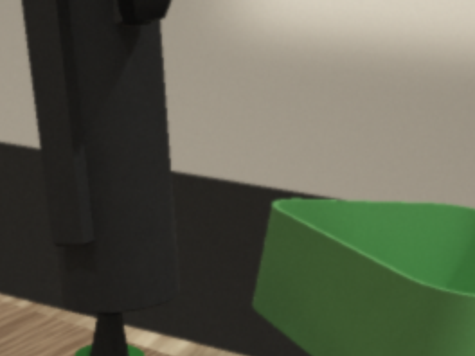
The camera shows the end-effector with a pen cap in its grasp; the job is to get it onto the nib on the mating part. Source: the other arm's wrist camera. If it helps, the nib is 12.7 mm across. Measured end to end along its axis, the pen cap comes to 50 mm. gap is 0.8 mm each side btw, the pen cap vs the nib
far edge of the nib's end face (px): (109, 307)
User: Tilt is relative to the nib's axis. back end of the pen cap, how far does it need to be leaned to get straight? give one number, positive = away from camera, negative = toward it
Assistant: -4°
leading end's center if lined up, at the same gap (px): (109, 289)
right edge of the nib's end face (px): (121, 311)
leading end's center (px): (120, 297)
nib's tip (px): (109, 311)
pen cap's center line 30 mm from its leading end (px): (99, 85)
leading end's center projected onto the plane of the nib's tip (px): (120, 320)
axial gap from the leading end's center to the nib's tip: 4 mm
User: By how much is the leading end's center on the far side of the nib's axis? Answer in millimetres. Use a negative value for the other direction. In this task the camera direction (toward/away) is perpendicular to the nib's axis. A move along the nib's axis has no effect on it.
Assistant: -4
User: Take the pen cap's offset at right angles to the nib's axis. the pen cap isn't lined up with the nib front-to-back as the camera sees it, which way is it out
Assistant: forward, toward the camera
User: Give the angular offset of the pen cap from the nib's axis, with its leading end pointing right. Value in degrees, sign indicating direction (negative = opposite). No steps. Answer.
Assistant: 6
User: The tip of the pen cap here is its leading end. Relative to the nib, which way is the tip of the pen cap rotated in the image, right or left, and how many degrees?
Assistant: Right, 6 degrees
